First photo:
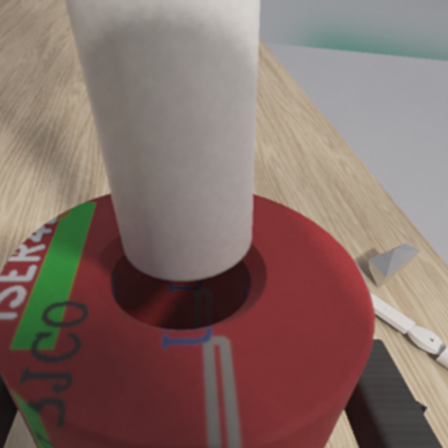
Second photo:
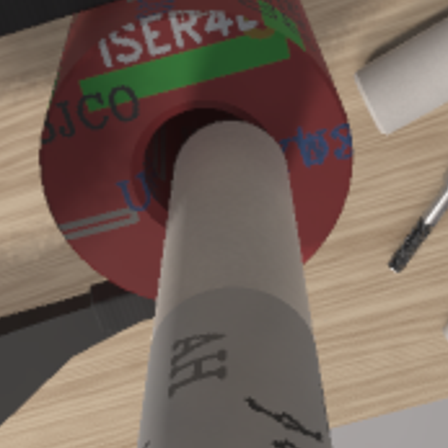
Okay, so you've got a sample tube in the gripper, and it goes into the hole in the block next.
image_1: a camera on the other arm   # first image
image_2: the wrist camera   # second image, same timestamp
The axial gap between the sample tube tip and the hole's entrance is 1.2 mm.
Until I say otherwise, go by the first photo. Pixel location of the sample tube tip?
(187, 242)
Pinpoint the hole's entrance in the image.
(180, 266)
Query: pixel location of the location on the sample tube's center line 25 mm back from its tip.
(166, 30)
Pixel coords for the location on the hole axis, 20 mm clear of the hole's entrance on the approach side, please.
(180, 108)
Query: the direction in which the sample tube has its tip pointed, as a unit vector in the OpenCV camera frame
[0.09, 0.73, 0.68]
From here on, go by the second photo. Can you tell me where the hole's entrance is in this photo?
(204, 172)
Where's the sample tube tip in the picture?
(230, 175)
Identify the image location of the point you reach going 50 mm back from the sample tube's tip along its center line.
(233, 343)
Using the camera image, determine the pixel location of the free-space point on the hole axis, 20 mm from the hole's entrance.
(209, 236)
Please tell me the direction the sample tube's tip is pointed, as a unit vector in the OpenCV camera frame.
[0.00, -0.56, 0.83]
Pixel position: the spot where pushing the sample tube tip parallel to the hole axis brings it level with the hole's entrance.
(230, 171)
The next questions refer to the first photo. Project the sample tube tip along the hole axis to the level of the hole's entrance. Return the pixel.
(187, 249)
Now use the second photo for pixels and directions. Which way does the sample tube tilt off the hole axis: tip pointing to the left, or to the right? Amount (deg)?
Right, 2°
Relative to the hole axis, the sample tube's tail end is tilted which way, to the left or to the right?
Left
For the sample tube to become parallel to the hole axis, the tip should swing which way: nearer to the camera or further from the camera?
Nearer
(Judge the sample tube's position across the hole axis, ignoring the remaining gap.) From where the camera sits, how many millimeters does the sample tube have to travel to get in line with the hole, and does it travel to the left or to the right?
4 mm, to the left
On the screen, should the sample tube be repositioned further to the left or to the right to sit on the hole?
It should be repositioned further to the left.
